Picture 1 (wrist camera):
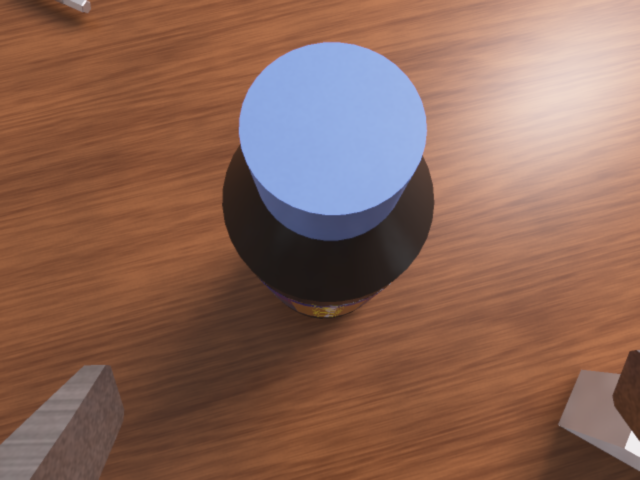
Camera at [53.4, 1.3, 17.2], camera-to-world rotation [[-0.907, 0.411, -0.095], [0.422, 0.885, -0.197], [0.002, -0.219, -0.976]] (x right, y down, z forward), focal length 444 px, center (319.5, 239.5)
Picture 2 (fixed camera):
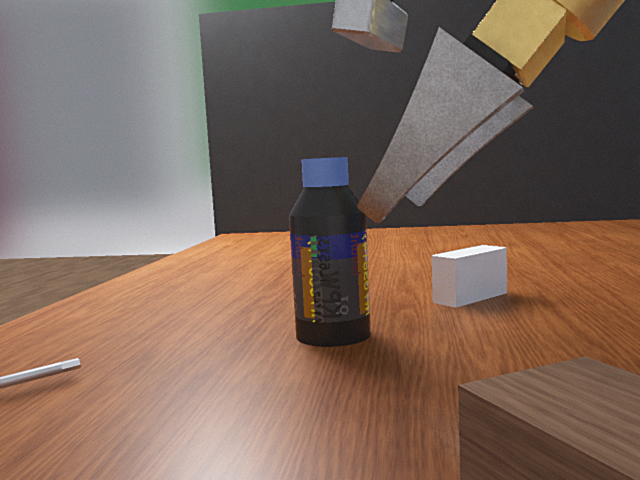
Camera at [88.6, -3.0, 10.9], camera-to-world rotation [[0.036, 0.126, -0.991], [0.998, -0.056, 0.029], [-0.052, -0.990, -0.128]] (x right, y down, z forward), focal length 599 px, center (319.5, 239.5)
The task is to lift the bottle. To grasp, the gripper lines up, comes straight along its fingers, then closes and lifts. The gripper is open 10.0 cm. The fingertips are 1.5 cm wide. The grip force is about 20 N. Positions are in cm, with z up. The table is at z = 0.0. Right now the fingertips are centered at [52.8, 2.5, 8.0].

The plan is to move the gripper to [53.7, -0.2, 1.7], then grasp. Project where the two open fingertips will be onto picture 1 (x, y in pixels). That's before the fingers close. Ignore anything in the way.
[146, 307] and [434, 300]

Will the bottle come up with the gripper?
No

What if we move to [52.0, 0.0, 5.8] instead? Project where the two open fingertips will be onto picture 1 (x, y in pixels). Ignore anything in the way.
[149, 273] and [534, 263]
